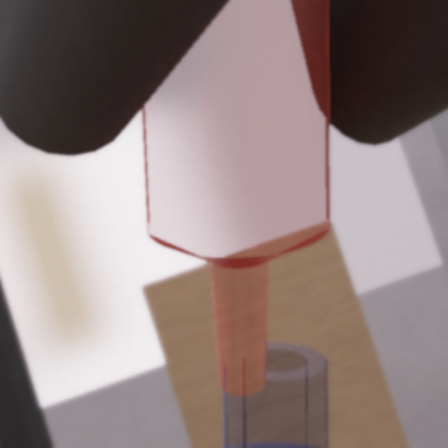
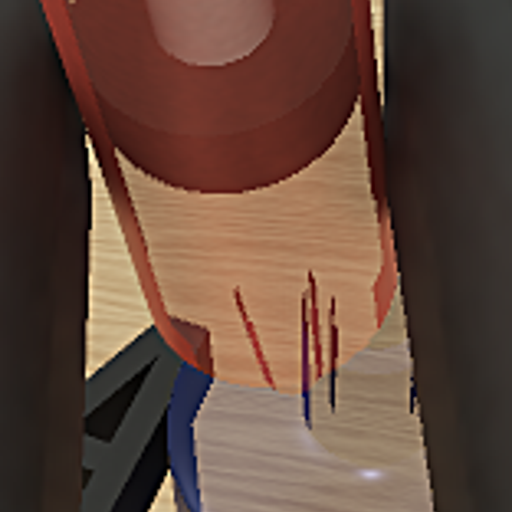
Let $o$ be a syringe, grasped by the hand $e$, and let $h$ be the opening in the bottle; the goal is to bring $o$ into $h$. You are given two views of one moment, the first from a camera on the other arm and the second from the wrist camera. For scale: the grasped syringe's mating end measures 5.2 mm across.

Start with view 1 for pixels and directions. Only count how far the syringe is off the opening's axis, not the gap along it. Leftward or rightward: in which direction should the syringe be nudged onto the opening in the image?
Rightward

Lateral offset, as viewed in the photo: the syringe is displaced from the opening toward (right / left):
Left

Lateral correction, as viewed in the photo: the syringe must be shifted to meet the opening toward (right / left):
Right

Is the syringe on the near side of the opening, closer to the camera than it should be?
Yes

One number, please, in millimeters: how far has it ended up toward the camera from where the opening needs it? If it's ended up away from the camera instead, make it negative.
+7 mm

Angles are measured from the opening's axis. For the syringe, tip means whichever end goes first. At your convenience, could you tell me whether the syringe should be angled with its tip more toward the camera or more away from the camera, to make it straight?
Toward

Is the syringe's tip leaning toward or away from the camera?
It's leaning away from the camera.

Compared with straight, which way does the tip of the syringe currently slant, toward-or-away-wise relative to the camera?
Away from the camera
